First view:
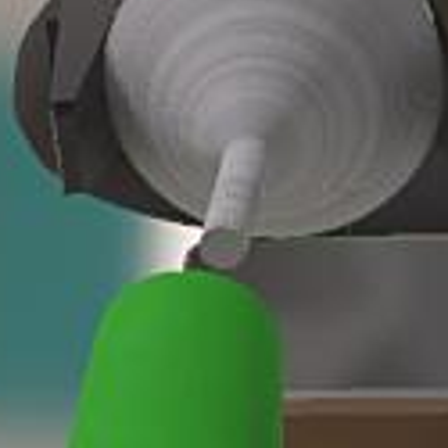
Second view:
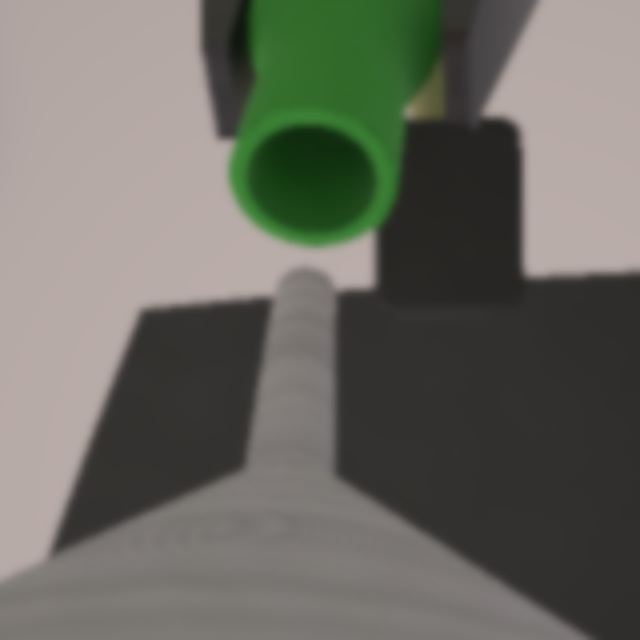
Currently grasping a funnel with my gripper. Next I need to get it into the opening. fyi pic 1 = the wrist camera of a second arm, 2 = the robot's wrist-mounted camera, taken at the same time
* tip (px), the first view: (222, 248)
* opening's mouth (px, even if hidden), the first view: (190, 348)
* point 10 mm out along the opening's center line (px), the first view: (198, 291)
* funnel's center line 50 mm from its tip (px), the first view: (266, 102)
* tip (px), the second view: (305, 291)
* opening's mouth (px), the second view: (311, 180)
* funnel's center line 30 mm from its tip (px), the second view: (285, 533)
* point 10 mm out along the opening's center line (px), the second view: (299, 235)
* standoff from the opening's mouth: 20 mm
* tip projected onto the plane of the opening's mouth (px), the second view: (328, 175)
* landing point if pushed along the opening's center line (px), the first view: (210, 352)

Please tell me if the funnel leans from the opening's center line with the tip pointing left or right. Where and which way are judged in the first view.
left

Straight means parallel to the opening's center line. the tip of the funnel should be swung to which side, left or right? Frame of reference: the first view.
right

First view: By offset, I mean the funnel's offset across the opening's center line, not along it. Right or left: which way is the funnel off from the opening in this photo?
It's off to the right.

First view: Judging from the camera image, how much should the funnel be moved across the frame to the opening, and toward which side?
2 mm toward the left

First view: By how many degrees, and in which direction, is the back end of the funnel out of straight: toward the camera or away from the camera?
2°, away from the camera

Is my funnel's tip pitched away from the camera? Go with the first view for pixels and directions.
No.

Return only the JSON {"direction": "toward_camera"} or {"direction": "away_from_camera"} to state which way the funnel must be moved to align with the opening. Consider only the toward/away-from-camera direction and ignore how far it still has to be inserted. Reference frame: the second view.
{"direction": "away_from_camera"}

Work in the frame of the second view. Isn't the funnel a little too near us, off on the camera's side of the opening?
Yes

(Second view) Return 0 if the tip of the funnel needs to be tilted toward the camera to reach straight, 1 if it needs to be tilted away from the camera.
0
